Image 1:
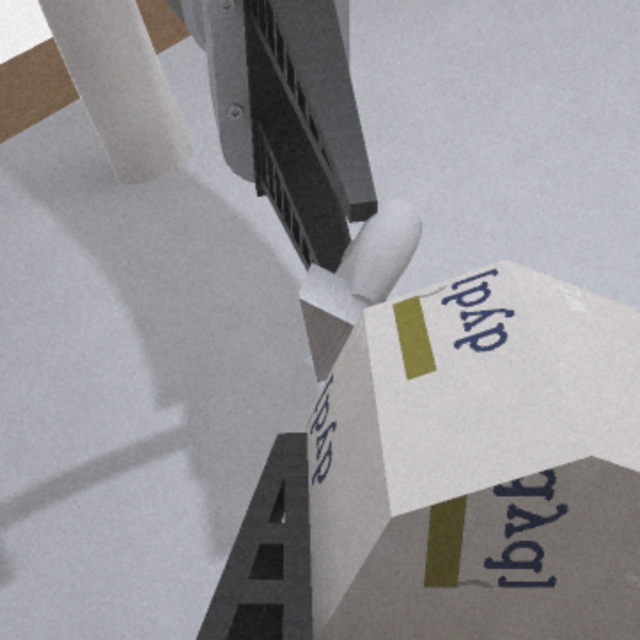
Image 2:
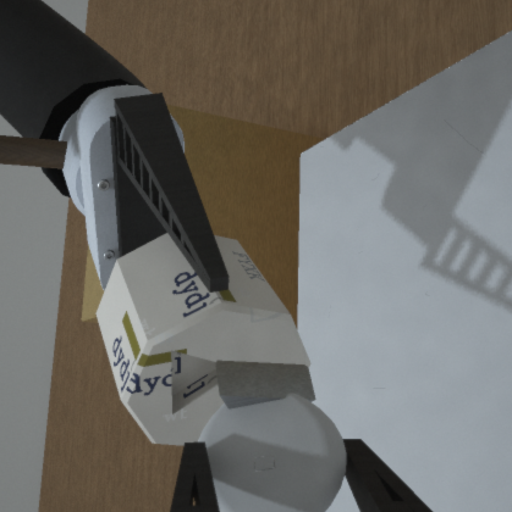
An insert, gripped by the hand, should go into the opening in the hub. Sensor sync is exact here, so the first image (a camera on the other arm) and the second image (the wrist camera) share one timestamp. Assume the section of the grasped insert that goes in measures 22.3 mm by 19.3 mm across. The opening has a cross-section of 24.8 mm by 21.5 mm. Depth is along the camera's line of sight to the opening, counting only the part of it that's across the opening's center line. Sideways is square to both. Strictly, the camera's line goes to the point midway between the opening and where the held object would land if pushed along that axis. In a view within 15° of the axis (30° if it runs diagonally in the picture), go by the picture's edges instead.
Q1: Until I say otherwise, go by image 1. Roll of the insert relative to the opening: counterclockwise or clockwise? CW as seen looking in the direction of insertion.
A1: Counterclockwise
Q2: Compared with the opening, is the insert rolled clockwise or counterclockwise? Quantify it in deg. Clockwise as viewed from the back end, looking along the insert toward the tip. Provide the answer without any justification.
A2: 22° counterclockwise
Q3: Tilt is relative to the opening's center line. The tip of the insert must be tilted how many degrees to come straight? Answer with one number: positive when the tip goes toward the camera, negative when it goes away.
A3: +8°
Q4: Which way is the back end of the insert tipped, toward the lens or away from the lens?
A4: Toward the lens
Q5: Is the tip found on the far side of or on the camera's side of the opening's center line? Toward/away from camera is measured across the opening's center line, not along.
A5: Far side
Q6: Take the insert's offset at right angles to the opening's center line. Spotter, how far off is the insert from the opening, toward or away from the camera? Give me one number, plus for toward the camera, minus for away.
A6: -4 mm
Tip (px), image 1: [340, 345]
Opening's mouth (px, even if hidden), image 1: [462, 376]
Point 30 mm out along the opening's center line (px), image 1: [435, 278]
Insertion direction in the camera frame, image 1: [0.00, 0.42, -0.91]
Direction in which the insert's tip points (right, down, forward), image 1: [-0.30, 0.57, -0.76]
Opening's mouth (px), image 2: [196, 379]
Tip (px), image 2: [253, 375]
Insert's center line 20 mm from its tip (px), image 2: [267, 455]
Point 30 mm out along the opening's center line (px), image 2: [234, 463]
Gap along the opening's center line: 20 mm
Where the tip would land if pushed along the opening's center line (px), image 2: [225, 324]
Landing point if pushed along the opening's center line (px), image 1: [347, 417]
